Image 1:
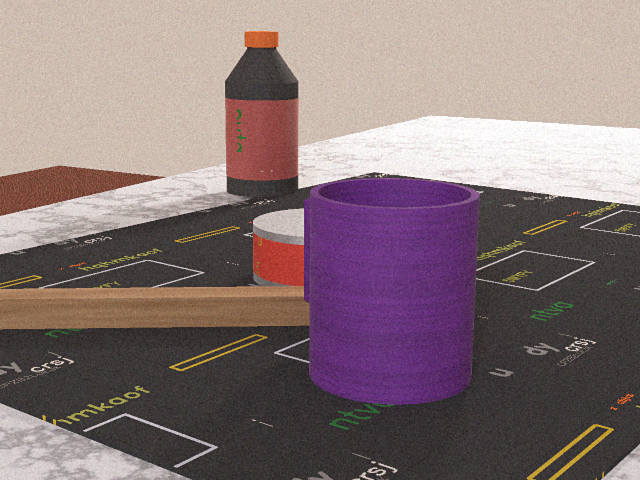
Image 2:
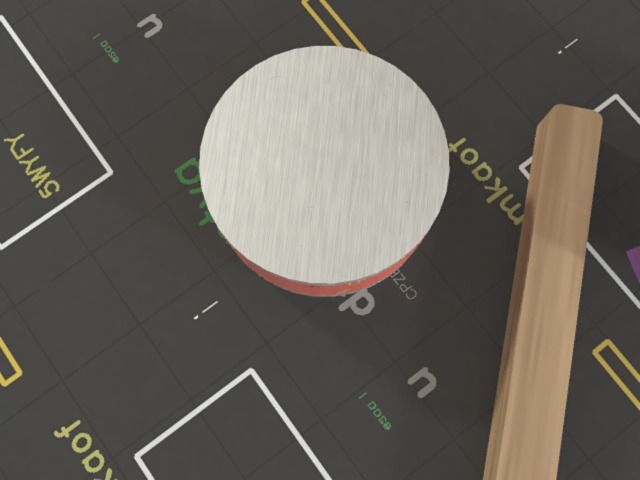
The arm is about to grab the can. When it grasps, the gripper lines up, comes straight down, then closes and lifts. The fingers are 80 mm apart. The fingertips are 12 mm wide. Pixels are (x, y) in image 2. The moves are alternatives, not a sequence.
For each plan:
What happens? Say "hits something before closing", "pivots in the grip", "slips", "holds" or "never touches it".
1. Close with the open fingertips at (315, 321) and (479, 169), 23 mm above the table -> slips
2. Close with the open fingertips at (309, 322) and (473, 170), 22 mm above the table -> slips
